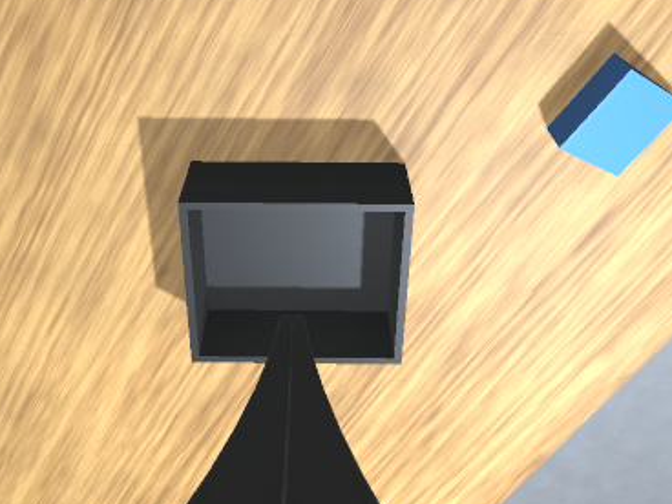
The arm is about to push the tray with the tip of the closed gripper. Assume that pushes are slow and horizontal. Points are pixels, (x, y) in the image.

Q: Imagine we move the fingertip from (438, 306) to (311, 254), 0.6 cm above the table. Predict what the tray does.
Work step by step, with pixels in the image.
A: In the image, it goes mostly left.
The center of mass is at (297, 257). Projected to the push's height, it's at (297, 247).
The push's line passes through the center of mass.
Pushing left, through the center of mass, slides it with almost no turn.
Answer: It slides along with almost no turn.
